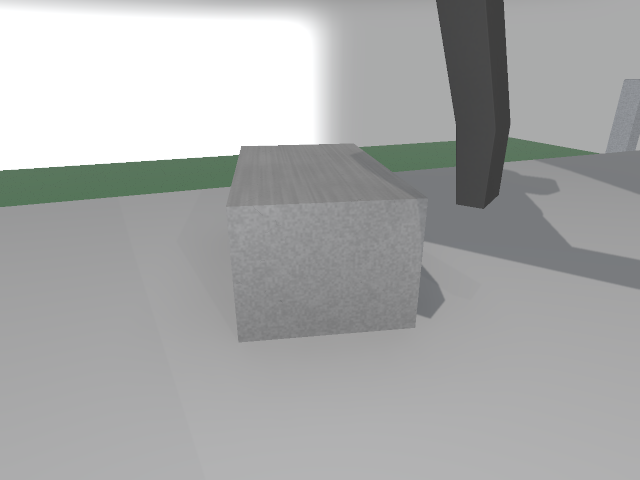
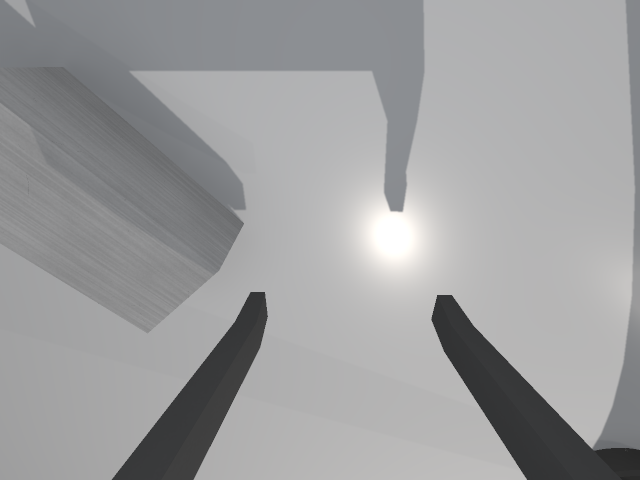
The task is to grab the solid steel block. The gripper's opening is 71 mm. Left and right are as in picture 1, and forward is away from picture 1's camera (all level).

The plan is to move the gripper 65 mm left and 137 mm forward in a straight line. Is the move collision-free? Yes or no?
Yes
